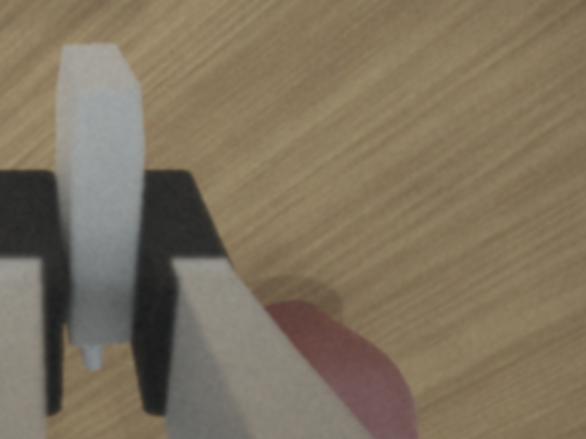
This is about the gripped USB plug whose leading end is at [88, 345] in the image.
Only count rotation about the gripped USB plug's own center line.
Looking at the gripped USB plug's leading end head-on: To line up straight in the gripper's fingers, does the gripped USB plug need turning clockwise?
No
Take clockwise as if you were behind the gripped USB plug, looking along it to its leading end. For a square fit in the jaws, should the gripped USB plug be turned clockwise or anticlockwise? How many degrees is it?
4.4° clockwise
